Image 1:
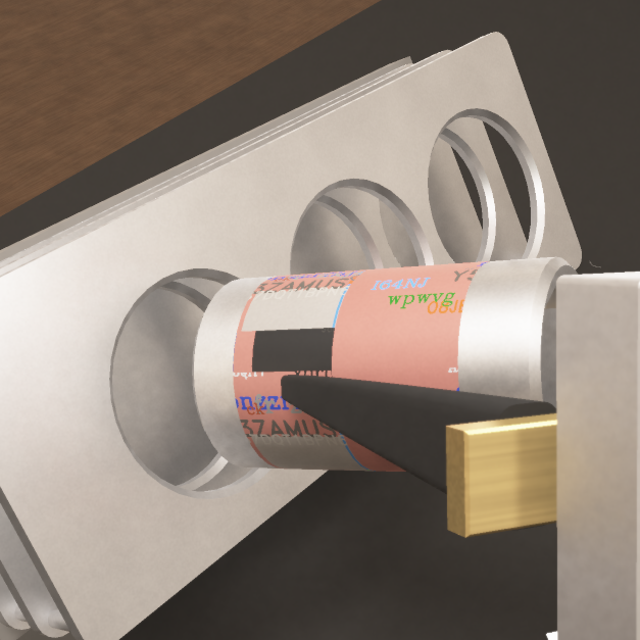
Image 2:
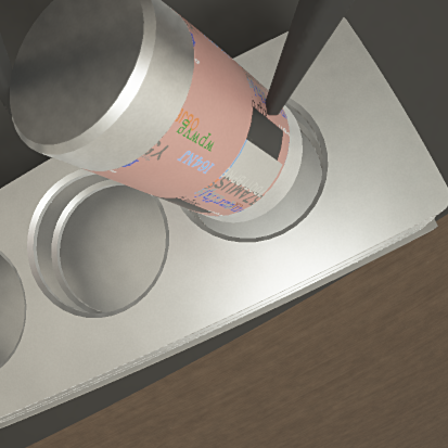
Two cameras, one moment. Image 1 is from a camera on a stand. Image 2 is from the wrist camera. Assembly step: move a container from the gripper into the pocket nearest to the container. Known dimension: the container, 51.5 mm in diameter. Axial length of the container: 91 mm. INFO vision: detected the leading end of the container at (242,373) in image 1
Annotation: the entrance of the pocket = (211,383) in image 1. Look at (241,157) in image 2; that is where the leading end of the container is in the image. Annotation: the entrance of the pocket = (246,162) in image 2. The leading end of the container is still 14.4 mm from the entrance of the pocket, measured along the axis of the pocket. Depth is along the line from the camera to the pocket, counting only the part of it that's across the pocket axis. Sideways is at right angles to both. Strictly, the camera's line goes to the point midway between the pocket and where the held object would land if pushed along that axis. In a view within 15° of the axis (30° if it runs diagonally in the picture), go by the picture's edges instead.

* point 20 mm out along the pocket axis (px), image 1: (254,379)
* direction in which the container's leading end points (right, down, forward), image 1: [-0.89, 0.02, 0.46]
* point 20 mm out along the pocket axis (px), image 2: (240,147)
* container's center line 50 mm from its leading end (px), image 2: (164,110)
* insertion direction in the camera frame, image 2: [0.30, 0.09, 0.95]
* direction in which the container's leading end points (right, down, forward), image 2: [0.61, 0.13, 0.78]
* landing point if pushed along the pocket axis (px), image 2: (246,166)
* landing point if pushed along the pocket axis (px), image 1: (211,376)
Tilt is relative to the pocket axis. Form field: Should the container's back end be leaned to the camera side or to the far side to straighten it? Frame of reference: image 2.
The back end should be leaned 11° to the camera side.
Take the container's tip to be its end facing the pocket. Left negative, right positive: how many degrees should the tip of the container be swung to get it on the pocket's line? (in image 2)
-17°
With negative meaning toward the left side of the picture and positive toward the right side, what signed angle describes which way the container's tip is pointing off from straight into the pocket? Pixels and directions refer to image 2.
+17°
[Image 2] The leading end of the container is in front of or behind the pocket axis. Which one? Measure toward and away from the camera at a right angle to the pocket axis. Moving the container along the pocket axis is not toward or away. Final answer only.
in front
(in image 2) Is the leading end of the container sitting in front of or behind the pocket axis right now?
in front
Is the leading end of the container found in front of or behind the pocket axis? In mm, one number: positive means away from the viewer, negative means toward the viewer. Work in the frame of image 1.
0.4
